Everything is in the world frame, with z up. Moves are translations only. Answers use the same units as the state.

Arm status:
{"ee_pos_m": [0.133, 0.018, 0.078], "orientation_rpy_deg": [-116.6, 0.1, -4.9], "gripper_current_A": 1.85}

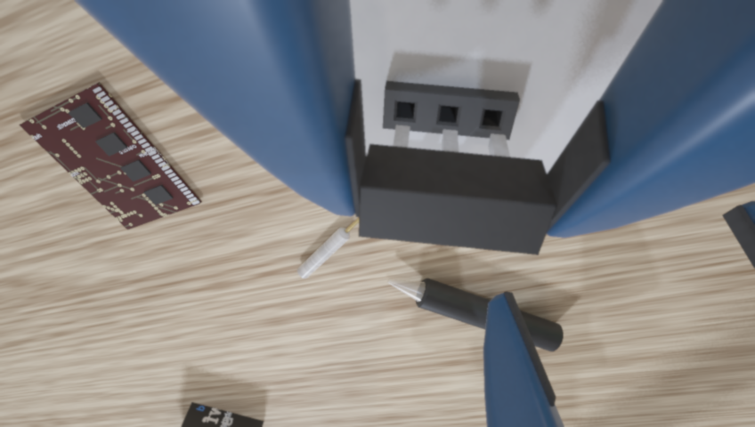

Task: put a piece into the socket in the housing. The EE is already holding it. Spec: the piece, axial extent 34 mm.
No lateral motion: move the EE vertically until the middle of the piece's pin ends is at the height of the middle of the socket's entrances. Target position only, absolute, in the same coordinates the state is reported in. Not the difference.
[0.133, 0.018, 0.066]

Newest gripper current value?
1.85 A
